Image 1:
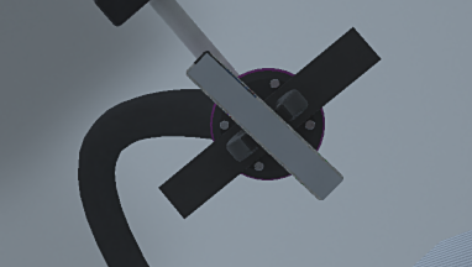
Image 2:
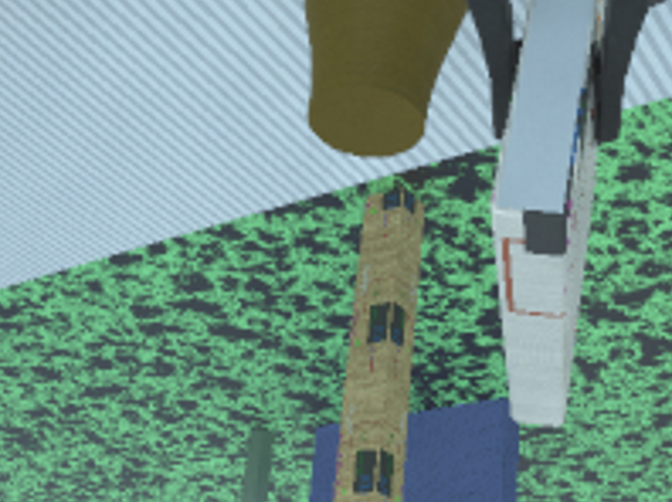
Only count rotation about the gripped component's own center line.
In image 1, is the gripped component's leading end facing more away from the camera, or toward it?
Toward
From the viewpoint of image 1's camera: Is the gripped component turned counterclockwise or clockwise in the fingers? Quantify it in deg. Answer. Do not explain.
7° counterclockwise
